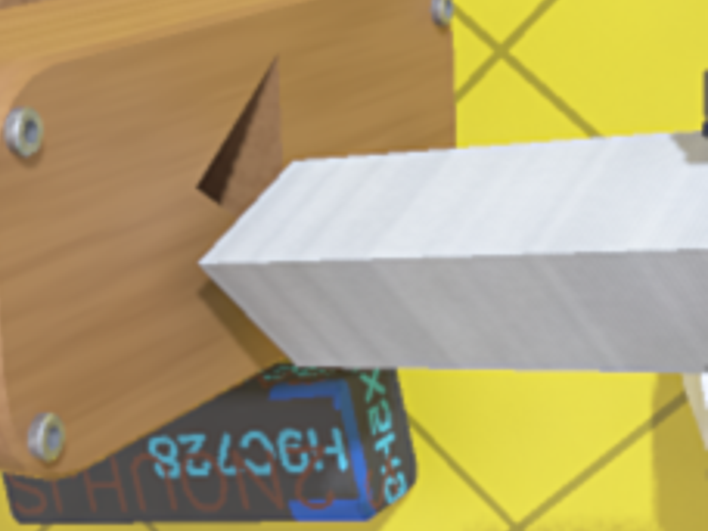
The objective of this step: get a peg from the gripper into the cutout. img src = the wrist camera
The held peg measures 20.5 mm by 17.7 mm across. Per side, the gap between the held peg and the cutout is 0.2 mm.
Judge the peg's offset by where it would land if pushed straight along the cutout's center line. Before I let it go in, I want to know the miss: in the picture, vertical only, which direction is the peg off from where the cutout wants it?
Down

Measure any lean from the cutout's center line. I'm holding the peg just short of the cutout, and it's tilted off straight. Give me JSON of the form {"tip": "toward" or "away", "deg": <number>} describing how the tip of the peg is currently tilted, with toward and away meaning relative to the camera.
{"tip": "away", "deg": 4}

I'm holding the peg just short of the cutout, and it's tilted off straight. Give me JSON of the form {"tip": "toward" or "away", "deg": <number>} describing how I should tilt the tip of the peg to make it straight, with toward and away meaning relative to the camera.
{"tip": "toward", "deg": 4}

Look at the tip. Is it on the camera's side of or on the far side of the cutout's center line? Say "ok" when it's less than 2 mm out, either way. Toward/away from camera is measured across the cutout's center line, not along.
camera's side

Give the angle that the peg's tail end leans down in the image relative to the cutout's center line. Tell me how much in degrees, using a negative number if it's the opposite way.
-5

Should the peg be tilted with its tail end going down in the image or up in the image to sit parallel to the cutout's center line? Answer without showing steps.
down

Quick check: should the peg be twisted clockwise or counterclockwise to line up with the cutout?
counterclockwise

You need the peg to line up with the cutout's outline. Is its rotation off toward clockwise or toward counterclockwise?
It's off toward clockwise.

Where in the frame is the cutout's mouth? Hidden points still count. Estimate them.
[254, 165]

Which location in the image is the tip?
[264, 263]

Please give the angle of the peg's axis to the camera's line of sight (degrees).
60°

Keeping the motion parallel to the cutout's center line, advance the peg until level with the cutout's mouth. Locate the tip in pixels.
[229, 261]

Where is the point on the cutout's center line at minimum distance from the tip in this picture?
[289, 166]

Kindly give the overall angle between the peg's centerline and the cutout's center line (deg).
6°
